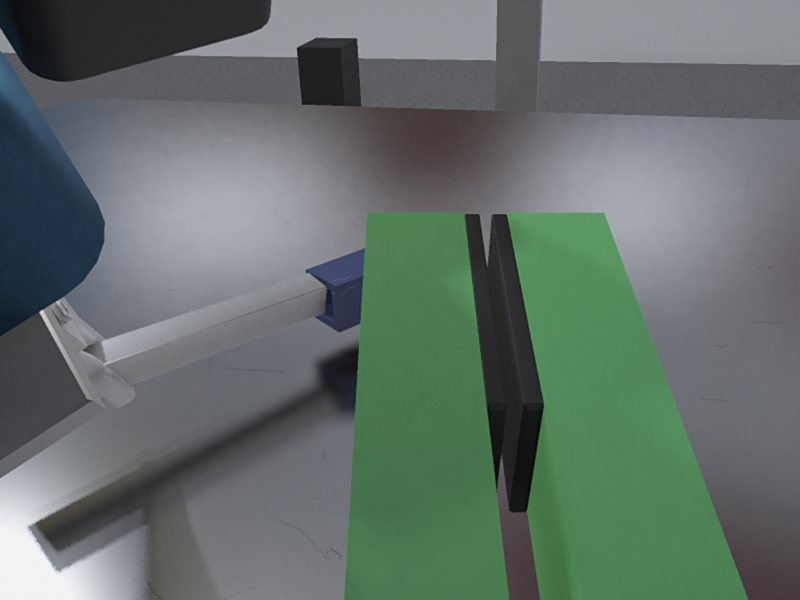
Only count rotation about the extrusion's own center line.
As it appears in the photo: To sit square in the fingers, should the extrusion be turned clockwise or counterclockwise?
clockwise

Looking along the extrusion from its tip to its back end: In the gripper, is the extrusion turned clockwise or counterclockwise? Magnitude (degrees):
clockwise, 20°

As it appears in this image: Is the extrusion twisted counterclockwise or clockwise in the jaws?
counterclockwise

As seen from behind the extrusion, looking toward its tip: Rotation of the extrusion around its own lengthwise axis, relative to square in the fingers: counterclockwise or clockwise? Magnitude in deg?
counterclockwise, 20°

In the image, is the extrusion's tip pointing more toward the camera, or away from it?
away
